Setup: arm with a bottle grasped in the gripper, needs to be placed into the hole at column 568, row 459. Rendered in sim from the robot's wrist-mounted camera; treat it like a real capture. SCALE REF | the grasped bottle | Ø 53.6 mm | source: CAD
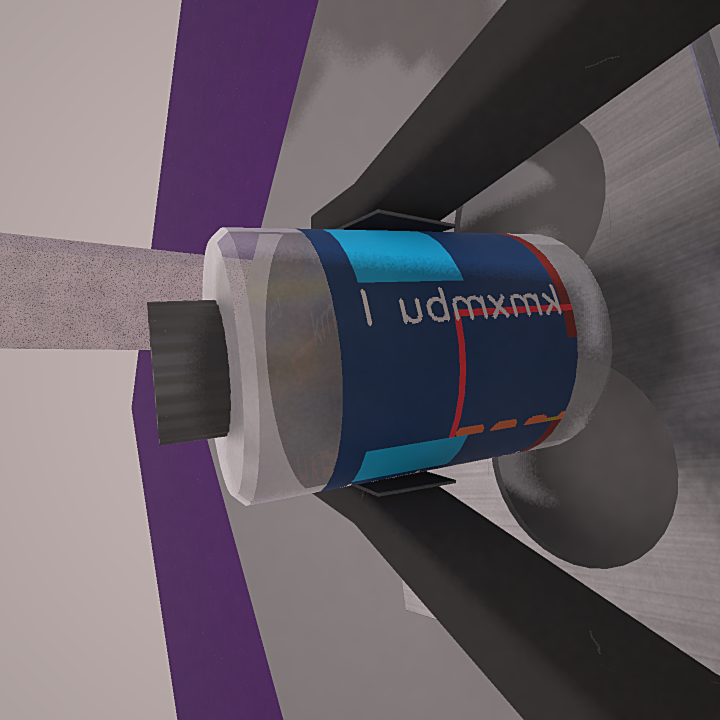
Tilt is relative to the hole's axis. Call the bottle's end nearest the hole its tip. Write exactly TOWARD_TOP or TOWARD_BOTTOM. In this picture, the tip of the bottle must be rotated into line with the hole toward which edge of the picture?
TOWARD_BOTTOM
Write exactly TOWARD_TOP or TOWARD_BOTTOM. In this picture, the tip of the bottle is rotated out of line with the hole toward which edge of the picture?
TOWARD_TOP
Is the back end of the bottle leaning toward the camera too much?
No
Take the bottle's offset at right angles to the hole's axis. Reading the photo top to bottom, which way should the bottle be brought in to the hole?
Toward the bottom
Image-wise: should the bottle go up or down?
Down
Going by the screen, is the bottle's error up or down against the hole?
The error is up on the screen.
